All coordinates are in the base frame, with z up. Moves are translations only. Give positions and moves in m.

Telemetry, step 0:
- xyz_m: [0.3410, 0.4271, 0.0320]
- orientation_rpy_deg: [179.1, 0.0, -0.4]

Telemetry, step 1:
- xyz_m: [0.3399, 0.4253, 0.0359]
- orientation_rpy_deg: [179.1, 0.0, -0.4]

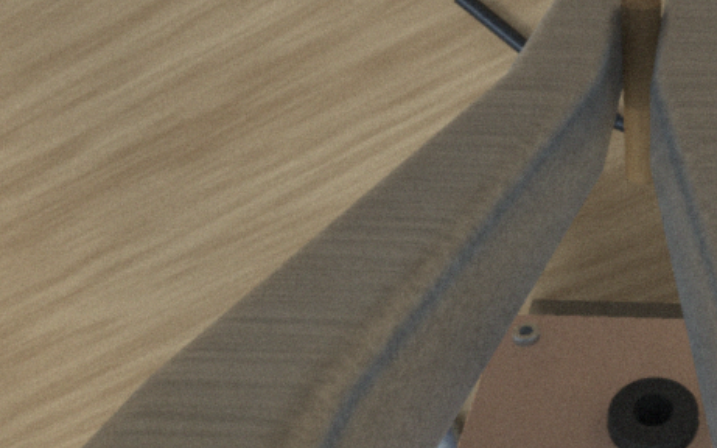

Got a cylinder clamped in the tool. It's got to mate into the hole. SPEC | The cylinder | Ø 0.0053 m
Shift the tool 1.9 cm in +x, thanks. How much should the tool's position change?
[0.0190, 0.0000, 0.0000]
